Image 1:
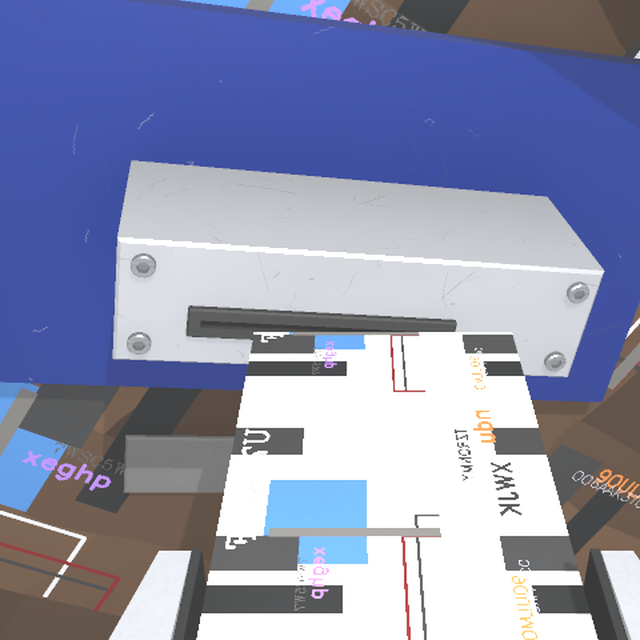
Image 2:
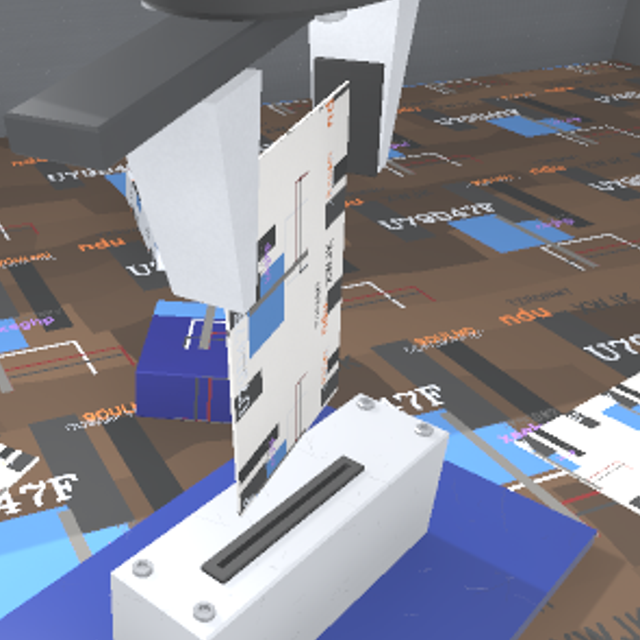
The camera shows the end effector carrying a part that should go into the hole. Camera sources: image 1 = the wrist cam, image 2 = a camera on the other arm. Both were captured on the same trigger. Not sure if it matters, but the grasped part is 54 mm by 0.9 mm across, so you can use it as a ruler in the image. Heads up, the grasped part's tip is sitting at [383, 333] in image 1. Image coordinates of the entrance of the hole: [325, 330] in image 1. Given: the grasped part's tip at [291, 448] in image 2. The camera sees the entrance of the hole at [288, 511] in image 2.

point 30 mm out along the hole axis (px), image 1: [343, 420]
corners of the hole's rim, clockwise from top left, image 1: [202, 320], [441, 332], [440, 339], [202, 327]
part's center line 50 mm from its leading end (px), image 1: [391, 511]
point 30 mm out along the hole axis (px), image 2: [299, 415]
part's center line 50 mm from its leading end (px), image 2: [290, 286]
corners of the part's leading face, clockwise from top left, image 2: [332, 391], [335, 392], [244, 513], [241, 512]
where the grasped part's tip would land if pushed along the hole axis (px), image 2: [287, 481]
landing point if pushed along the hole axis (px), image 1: [374, 304]
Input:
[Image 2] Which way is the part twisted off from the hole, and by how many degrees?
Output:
Counterclockwise, 9°
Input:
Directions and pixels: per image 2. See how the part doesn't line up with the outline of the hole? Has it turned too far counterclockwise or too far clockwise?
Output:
counterclockwise
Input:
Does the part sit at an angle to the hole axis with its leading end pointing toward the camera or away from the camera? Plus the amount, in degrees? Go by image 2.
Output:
away, 8°
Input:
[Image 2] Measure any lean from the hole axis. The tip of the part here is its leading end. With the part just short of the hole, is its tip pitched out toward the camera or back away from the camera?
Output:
Back away from the camera
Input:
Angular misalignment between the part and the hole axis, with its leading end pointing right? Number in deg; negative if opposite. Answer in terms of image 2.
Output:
5
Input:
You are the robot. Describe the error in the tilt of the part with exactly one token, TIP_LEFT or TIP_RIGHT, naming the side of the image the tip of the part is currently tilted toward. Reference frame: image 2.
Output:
TIP_RIGHT
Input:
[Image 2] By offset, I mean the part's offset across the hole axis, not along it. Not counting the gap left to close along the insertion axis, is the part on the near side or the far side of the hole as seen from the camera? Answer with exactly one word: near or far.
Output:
far
